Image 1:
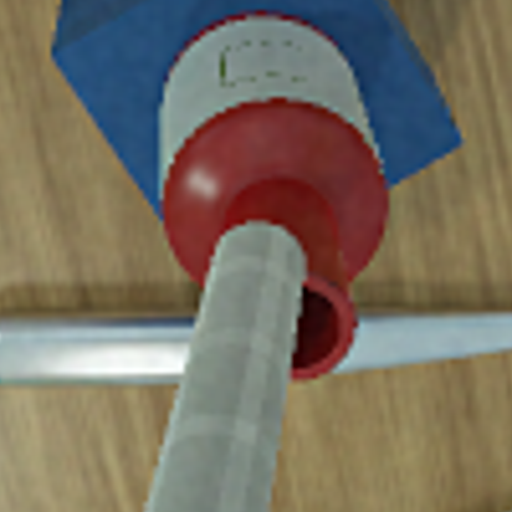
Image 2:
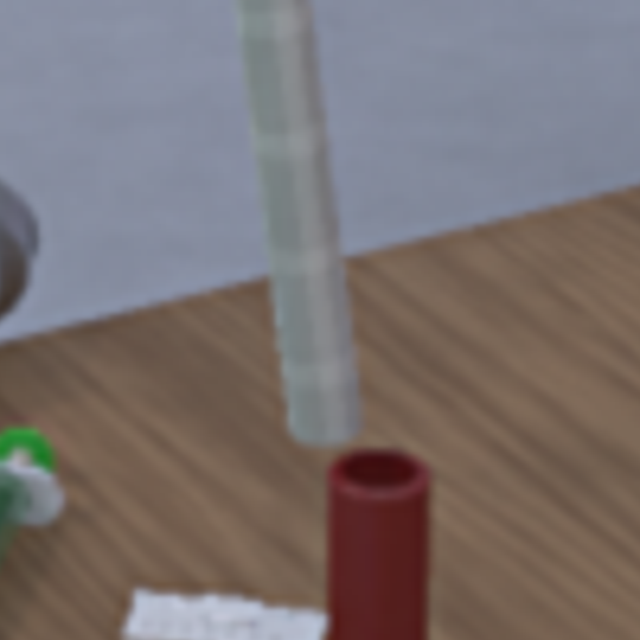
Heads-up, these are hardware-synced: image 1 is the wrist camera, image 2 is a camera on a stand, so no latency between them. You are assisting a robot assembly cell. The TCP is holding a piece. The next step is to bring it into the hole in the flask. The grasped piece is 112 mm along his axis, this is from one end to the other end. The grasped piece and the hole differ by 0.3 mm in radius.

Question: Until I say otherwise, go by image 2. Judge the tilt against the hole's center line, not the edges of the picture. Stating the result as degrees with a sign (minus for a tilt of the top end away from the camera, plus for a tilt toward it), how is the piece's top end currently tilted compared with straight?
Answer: +3°

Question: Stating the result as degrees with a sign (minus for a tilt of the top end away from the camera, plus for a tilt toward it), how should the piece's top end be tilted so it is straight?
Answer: -3°

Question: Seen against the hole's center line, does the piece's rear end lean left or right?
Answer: Left

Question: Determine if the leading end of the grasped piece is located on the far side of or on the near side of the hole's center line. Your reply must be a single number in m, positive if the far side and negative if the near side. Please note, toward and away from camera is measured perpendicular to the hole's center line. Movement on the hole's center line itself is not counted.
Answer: 0.0075

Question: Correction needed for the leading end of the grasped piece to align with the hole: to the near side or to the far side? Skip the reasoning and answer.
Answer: Near side

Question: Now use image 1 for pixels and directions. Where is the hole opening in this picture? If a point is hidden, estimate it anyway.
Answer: [294, 328]

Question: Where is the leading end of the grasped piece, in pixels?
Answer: [259, 263]

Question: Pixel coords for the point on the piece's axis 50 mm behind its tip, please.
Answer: [213, 484]

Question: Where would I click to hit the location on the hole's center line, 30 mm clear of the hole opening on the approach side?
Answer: [312, 452]

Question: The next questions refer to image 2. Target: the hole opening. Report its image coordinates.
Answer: [379, 470]

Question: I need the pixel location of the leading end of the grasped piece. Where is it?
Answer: [326, 427]

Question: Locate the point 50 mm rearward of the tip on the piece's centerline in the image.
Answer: [286, 114]

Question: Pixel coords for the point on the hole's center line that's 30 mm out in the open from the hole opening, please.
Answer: [382, 278]

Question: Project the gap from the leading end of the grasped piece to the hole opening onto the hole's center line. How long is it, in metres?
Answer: 0.0026 m

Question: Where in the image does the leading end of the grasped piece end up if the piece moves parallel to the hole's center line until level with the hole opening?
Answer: [326, 443]

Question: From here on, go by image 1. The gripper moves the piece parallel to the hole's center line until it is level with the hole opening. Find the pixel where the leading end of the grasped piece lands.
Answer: [258, 254]
